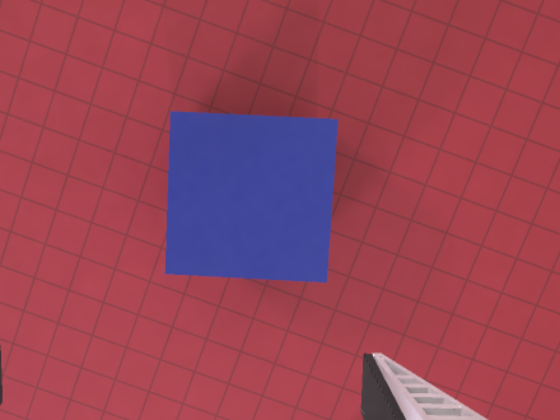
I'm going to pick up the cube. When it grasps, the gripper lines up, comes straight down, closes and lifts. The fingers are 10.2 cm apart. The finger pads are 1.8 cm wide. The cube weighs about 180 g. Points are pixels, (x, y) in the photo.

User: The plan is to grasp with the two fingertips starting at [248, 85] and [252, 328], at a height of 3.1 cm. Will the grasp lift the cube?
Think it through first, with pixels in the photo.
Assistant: Way in: clear.
The fingers overlap it by 2.8 cm from their tips.
Width at the pads: 5.8 cm
Once gripped, the pads press on it head-on.
Weight: about 180 g
Center of mass: [250, 188], 0.0 cm horizontally from the middle of where it's gripped
The pads can hold that.
Answer: Yes
